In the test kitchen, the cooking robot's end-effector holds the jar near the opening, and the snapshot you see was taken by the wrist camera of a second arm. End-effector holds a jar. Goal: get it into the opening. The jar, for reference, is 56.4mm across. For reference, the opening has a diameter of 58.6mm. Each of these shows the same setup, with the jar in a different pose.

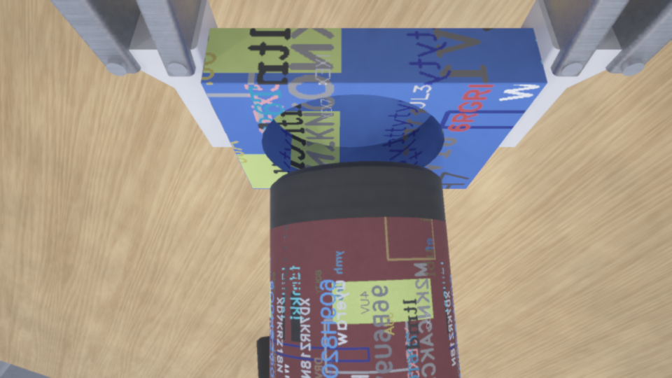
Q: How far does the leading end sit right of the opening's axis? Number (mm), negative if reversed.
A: 0.7
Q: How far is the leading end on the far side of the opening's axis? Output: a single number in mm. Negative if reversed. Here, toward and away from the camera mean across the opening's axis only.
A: 7.5
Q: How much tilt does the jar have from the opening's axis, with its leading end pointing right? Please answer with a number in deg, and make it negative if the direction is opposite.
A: -1
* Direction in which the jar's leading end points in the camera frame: [-0.03, -0.98, 0.21]

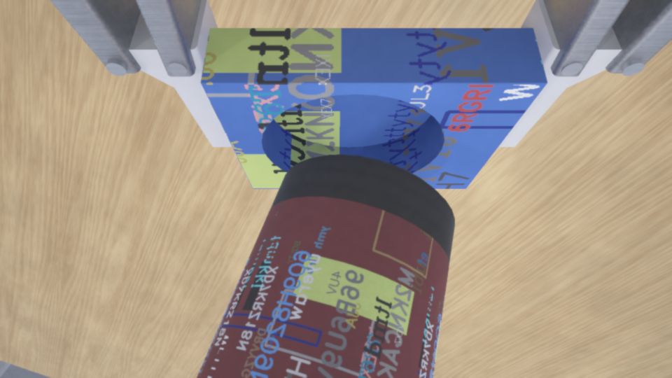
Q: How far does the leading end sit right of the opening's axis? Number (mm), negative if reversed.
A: 4.1
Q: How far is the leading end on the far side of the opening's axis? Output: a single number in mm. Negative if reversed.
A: 7.4
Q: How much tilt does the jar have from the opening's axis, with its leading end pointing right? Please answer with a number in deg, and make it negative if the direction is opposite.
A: 16
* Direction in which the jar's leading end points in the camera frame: [0.28, -0.81, 0.51]

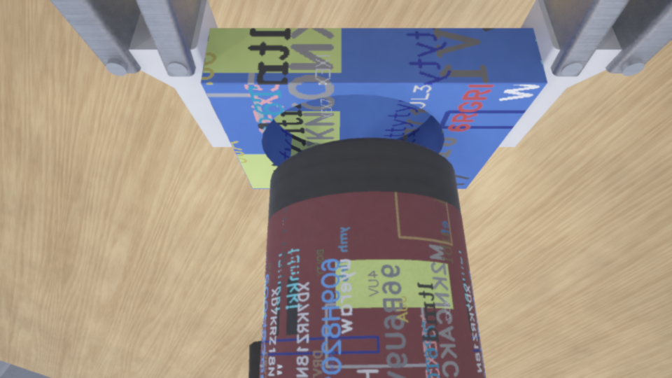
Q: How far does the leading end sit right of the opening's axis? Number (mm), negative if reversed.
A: 2.6
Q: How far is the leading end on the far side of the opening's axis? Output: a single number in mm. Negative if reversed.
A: -0.5
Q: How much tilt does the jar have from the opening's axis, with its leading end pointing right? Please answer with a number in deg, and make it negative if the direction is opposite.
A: -1
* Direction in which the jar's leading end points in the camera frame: [-0.02, -0.92, 0.39]

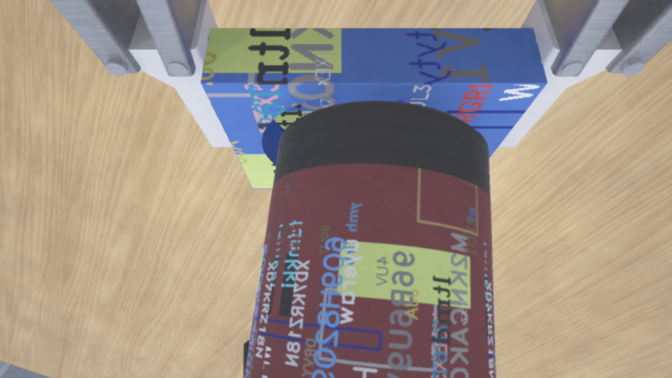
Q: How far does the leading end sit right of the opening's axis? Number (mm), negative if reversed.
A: 8.6
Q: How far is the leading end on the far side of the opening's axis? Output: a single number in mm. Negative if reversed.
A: -15.4
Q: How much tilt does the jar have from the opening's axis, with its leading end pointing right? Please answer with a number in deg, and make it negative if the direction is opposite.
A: 6
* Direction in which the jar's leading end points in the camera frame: [0.09, -0.95, 0.31]

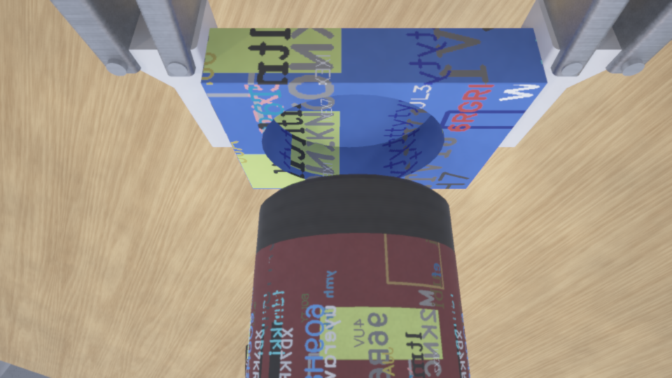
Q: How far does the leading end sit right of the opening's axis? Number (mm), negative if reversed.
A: 0.0
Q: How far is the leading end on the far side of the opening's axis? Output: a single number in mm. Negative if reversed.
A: 0.0
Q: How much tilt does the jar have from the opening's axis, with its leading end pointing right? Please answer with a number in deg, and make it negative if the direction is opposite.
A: 0
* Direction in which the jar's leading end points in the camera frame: [0.00, -0.92, 0.40]

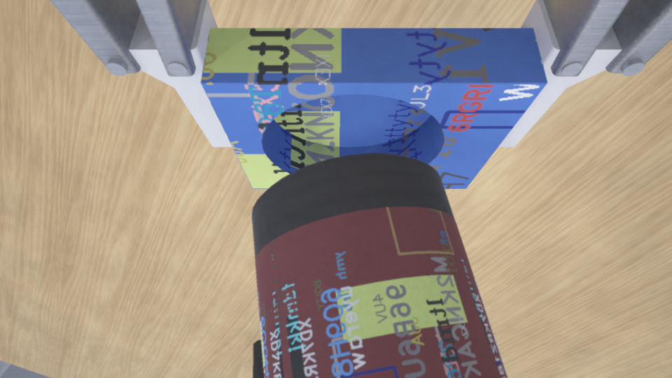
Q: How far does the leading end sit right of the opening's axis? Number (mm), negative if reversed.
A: -2.0
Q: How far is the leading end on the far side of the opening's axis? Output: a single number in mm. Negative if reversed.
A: -3.0
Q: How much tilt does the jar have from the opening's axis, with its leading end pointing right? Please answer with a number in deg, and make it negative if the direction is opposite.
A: -10
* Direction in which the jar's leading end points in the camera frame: [-0.17, -0.88, 0.45]

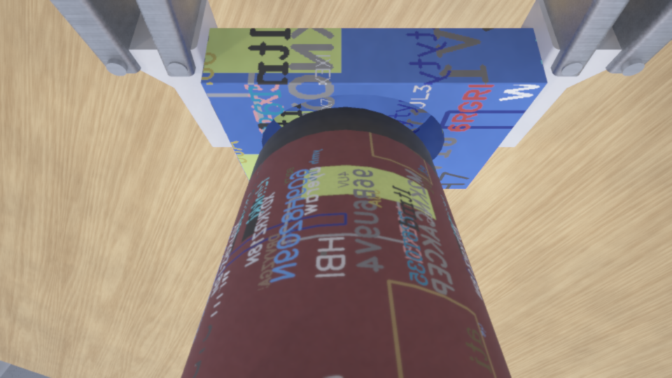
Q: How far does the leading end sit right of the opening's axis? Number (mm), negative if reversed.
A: -2.8
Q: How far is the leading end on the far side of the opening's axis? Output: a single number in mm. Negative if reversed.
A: -0.4
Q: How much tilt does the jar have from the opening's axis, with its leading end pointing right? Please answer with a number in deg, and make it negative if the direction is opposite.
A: 0
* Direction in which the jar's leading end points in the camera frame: [0.01, -0.57, 0.82]

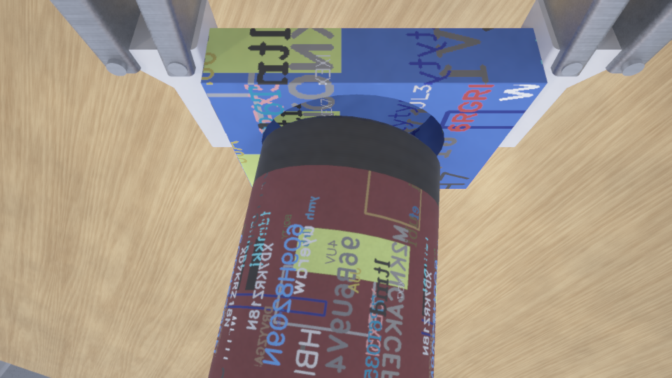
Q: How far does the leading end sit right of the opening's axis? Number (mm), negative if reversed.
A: -0.8
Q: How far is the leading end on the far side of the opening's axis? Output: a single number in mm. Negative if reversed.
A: -0.4
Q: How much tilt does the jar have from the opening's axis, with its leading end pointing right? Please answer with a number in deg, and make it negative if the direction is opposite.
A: 8
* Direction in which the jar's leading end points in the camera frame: [0.13, -0.91, 0.38]
